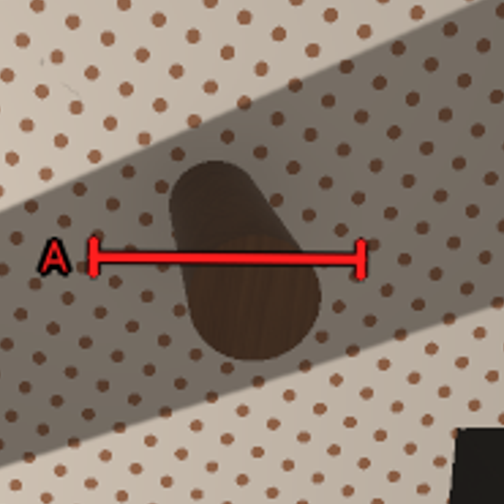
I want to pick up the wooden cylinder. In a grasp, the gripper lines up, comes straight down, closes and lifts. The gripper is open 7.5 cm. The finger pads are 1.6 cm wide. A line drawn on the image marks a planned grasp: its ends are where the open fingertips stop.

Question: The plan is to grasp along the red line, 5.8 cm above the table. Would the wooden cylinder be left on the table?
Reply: No
